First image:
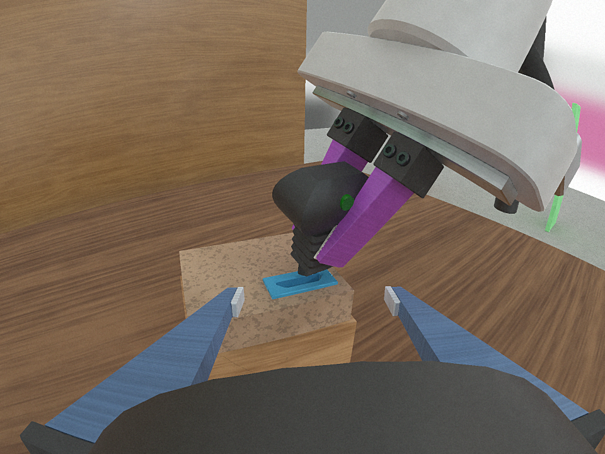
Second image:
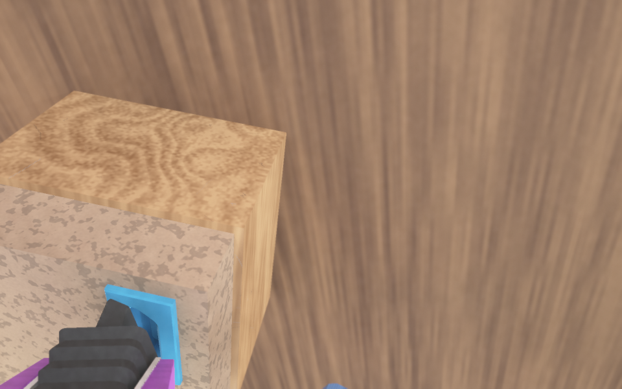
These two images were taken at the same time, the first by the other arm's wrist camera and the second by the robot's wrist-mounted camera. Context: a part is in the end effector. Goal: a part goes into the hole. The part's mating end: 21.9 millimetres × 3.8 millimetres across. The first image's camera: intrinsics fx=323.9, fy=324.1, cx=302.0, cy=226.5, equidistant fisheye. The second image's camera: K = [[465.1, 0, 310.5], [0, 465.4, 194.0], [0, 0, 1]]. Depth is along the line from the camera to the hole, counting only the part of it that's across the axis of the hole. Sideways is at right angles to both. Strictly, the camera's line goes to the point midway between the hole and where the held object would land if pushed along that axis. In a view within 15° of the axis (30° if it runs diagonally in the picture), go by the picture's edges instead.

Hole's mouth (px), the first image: [300, 279]
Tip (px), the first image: [317, 270]
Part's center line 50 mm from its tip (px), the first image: [330, 182]
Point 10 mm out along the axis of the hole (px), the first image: [300, 263]
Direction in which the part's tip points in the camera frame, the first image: [-0.09, 0.82, 0.56]
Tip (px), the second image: [130, 327]
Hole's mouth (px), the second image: [144, 342]
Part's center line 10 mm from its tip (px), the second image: [116, 365]
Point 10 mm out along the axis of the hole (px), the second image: [125, 378]
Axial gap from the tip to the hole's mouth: 0.3 cm
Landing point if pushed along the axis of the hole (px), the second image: [137, 317]
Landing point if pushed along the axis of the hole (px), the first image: [317, 274]
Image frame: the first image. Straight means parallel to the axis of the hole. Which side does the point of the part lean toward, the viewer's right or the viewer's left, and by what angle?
The viewer's left, 5°
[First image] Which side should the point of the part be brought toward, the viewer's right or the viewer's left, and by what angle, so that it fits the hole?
The viewer's right, 5°
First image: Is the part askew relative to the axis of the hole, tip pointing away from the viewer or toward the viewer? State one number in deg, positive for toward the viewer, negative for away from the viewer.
-9
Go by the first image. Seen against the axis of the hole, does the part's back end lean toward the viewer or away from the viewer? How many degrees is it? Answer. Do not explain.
Toward, 9°
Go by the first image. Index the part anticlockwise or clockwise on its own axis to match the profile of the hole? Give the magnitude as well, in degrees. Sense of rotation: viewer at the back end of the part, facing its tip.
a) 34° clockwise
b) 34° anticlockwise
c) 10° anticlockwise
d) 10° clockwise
d
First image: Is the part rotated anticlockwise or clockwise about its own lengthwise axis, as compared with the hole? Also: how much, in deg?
Anticlockwise, 10°
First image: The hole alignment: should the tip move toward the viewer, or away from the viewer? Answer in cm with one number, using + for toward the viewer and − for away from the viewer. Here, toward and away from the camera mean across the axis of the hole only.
+0.5
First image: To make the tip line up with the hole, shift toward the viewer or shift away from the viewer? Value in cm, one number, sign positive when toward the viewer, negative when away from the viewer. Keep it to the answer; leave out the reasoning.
+0.5
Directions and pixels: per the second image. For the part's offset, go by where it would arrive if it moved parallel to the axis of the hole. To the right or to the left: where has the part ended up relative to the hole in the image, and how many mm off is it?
To the left, 5 mm
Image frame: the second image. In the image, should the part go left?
No
